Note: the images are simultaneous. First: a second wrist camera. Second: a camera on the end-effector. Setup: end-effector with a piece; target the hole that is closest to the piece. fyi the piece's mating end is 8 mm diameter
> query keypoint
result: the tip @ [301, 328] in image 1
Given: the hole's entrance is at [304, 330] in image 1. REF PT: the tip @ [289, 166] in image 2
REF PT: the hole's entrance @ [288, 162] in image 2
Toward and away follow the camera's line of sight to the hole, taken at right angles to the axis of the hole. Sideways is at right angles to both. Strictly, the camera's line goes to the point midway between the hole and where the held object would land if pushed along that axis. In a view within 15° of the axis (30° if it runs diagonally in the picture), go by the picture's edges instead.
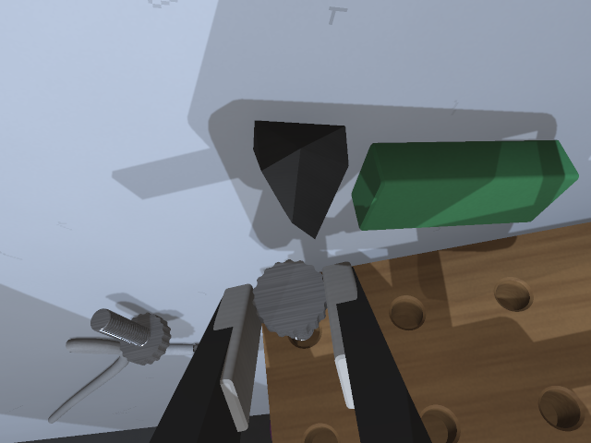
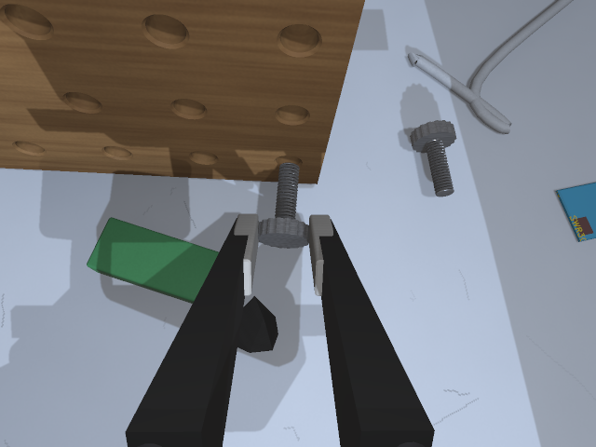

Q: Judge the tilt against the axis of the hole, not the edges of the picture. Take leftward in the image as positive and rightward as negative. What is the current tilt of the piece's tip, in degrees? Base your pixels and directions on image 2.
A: -2.6°
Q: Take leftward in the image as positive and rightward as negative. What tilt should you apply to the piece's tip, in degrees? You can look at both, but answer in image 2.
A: 2.6°
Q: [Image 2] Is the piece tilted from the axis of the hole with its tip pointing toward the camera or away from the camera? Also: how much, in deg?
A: 0.0°
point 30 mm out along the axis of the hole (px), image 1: [288, 298]
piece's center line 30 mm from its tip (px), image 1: [289, 294]
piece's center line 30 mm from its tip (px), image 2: [283, 240]
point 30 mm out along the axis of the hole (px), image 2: [285, 236]
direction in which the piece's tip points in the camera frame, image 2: [0.07, -0.94, 0.33]
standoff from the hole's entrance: 2 mm
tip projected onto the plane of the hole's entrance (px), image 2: [289, 162]
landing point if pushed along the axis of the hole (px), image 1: [302, 330]
